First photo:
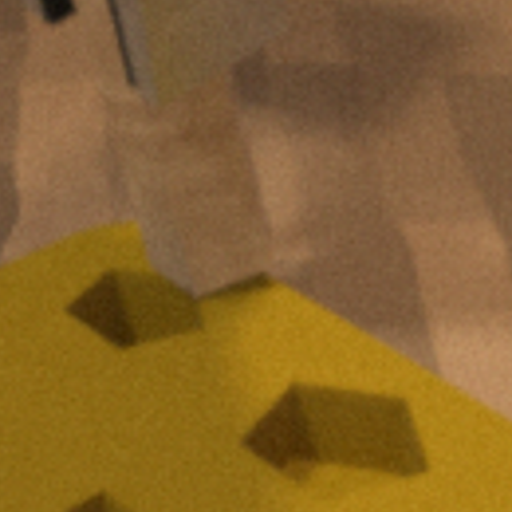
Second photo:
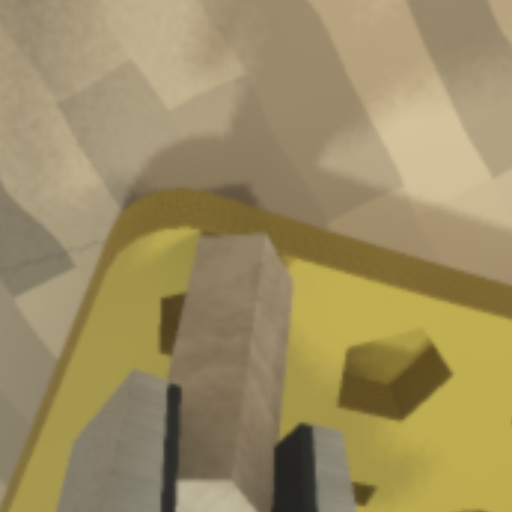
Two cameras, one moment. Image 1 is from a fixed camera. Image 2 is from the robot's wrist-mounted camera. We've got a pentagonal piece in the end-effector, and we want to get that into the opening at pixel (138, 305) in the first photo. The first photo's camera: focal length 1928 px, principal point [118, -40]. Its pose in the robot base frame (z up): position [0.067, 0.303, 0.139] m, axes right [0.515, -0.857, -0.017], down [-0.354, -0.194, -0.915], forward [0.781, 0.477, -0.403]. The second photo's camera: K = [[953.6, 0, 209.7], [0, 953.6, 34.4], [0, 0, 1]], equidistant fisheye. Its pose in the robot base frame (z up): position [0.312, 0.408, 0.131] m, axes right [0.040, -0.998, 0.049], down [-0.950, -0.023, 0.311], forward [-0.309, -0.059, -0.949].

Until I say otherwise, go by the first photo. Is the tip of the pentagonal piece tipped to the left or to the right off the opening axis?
Right
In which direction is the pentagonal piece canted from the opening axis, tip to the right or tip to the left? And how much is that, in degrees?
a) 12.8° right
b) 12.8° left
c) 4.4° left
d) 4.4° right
a
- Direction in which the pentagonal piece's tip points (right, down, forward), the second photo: [0.13, -0.44, 0.89]
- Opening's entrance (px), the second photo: [206, 327]
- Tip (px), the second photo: [238, 270]
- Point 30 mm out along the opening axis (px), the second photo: [217, 463]
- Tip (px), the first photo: [216, 254]
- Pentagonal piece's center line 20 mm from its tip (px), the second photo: [222, 370]
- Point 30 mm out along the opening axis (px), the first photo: [135, 74]
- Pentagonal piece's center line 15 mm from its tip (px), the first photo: [188, 149]
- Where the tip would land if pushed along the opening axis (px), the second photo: [237, 263]
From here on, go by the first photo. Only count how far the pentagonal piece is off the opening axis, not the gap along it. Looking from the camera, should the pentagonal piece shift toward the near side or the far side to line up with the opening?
Near side
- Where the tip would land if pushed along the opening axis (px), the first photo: [216, 268]
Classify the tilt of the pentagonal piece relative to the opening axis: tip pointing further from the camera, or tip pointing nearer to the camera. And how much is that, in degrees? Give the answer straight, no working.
2.8° further
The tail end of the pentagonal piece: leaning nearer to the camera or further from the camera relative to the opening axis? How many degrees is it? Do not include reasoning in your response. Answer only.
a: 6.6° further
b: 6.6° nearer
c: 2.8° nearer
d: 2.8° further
c
